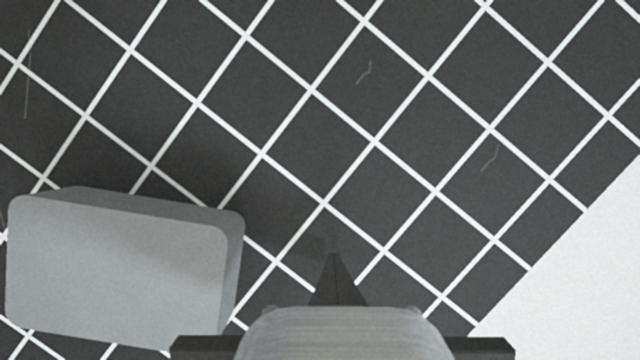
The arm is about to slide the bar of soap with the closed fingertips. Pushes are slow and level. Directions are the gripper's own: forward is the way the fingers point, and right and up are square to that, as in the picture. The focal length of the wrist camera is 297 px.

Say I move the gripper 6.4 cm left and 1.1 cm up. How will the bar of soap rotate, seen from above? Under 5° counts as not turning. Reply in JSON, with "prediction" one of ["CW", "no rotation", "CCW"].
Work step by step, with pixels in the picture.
The push goes from [333, 262] to [194, 238].
In the picture, it goes mostly left.
The center of mass is at [134, 265]. Projected to the push's height, it's at [141, 260].
The push's line passes above the center of mass.
Pushing left, above the center of mass, turns it counterclockwise.
Answer: {"prediction": "CCW"}

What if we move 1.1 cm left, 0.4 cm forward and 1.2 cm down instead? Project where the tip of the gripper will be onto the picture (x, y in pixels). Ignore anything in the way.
[309, 282]
